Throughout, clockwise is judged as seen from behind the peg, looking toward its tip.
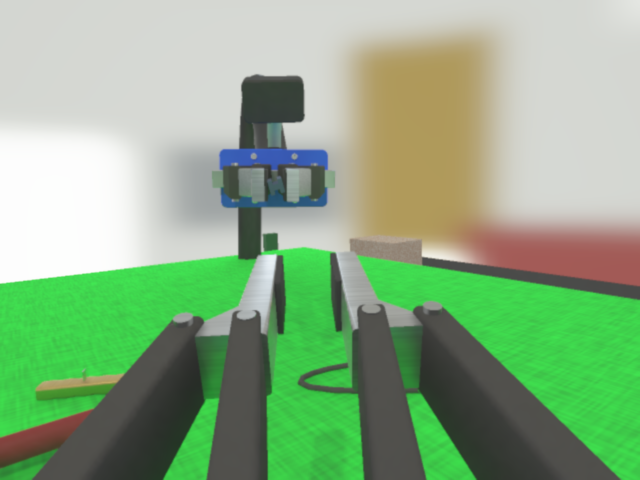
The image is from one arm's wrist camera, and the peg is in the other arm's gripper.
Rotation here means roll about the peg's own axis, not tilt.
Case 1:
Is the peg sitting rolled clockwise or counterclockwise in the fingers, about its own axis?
Clockwise
